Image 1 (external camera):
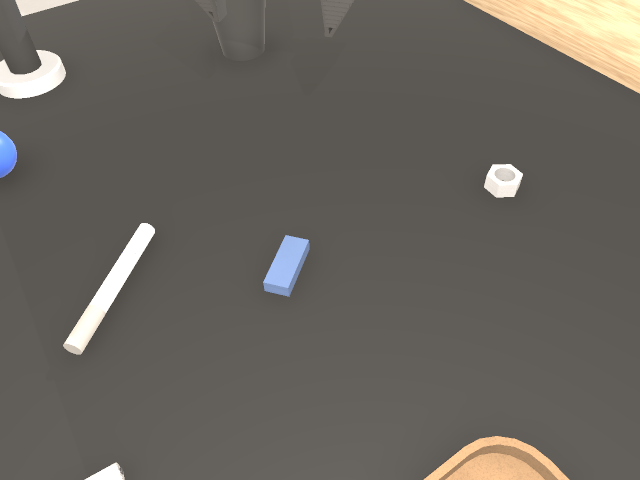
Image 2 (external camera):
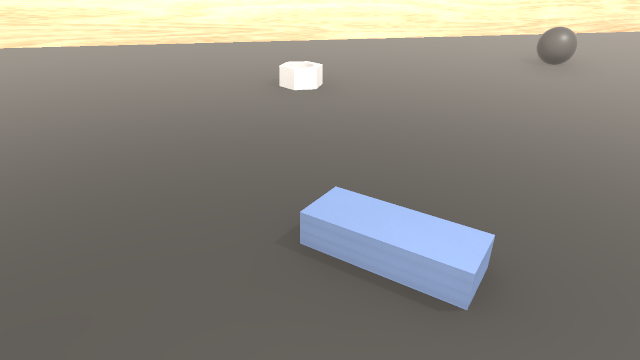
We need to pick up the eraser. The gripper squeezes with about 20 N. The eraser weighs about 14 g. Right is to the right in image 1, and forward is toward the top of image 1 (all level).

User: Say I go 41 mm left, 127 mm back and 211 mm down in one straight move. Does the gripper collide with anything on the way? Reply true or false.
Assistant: true
